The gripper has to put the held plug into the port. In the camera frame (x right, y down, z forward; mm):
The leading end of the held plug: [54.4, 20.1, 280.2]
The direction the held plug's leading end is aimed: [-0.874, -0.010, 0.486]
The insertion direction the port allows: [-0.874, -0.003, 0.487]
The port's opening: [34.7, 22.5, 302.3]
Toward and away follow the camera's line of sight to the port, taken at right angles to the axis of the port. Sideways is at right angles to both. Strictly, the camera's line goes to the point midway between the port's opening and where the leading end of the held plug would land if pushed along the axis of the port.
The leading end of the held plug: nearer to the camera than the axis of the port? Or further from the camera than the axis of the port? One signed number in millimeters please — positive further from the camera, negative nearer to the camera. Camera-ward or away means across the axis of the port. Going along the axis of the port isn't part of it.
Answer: -9.8
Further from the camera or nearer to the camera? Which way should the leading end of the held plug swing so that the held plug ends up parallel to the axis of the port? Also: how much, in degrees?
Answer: further, 0.1°
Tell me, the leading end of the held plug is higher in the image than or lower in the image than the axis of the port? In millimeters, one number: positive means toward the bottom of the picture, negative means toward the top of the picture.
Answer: -1.7
